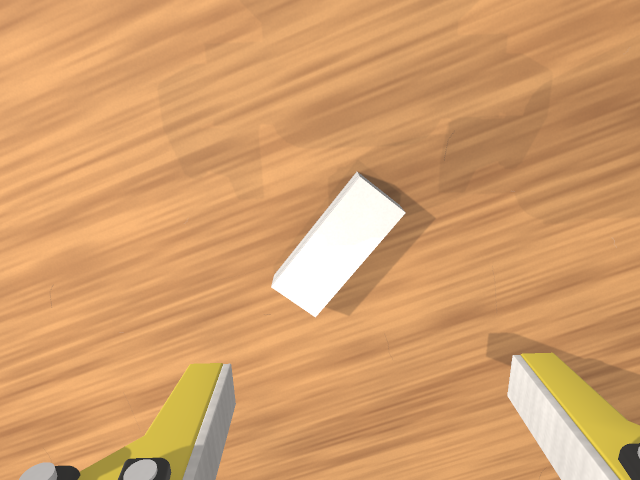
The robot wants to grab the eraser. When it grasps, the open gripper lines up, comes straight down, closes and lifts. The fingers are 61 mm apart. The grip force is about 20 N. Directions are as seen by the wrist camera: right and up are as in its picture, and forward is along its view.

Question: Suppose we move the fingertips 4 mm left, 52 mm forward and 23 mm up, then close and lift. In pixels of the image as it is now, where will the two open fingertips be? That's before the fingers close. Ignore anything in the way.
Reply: (252, 264) and (428, 259)

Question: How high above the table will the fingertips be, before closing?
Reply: 22 mm

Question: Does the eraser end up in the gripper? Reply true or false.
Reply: false
